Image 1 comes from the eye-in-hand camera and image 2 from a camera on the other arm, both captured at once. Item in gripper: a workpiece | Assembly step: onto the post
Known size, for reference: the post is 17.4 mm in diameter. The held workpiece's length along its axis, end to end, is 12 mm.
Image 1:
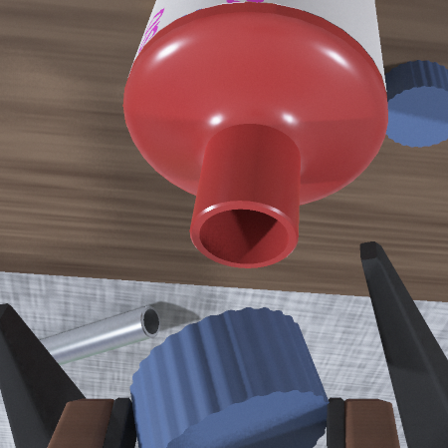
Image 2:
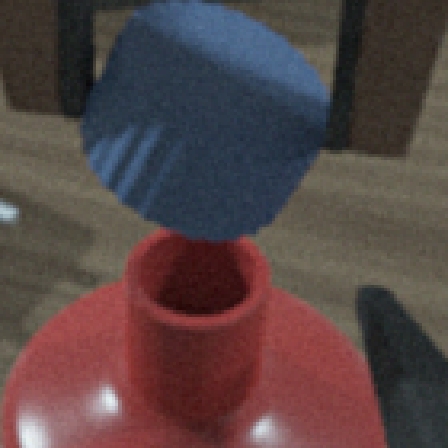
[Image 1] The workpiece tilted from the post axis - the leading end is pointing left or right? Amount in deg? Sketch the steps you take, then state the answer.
Leading end at (219, 364)
10 mm back along its center line: (239, 437)
If it were straight, that would be at (209, 444)
The difference has a component of 28.6 px right
At about 8.02 px/mm, that's 28.6 / 8.02 = 3.6 mm
Its back end leans asin(3.6 / 10) = 21° that way, so its leading end points left
So: Left, 21°

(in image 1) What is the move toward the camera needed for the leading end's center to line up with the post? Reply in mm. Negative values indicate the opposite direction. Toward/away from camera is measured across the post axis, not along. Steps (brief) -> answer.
Image 1: leading end at (219, 364), post at (244, 237)
Image 2: leading end at (183, 156), post at (197, 272)
Let g be the gap along the axis, d the offset away from image 1's camera, and s the offset to the right in image 1
s ≈ -1.4 mm
In image 1 it looks 17.0 mm out along the axis: 0.81 g + 0.59 d = 17.0
In image 2 it looks 12.4 mm out along the axis: 0.69 g - 0.69 d - 0.2 s = 12.4
Solving: g = 19.5 mm, d = 2.0 mm
So: 2.0

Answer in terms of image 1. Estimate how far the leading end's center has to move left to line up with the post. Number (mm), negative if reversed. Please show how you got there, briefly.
Leading end at (219, 364), post at (244, 237)
Gap along the axis ≈ 19.5 mm
Pushed straight on, it lands at (234, 244)
Its miss has a component of 8.8 px left
Scale that way ≈ 6.23 px/mm
Offset = 8.8 / 6.23 = 1.4 mm
So: -1.4

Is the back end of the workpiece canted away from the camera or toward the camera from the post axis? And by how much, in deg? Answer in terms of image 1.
Toward, 5°
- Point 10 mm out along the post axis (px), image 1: (237, 294)
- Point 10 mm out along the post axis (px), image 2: (199, 211)
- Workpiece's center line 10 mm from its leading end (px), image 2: (221, 89)
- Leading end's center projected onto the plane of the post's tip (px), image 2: (180, 281)

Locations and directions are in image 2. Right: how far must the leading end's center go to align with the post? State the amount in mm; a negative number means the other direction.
2.0
